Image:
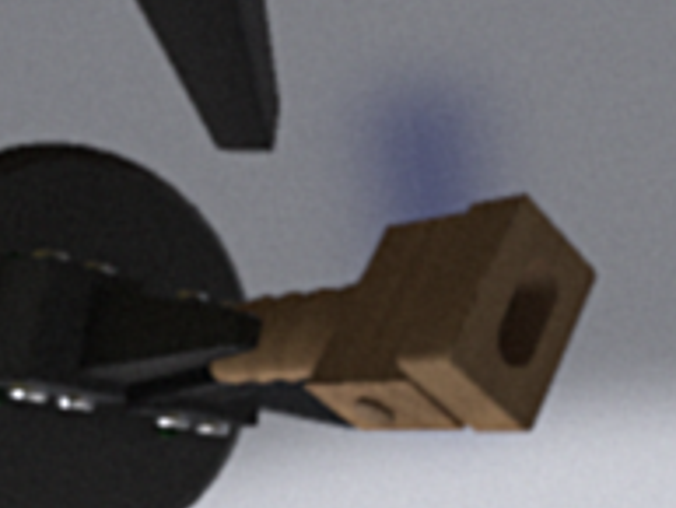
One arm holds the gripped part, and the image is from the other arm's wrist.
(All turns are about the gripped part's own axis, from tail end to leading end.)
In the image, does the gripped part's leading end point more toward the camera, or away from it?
Toward
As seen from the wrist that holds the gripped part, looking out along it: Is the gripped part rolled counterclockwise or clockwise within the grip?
Counterclockwise
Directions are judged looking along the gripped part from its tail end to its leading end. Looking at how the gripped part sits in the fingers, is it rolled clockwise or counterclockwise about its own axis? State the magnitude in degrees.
Counterclockwise, 22°
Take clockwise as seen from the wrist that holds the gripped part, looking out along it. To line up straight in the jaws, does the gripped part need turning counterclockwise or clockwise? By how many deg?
Clockwise, 22°
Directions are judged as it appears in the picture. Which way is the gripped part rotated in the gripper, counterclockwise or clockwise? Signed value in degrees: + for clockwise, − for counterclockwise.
22
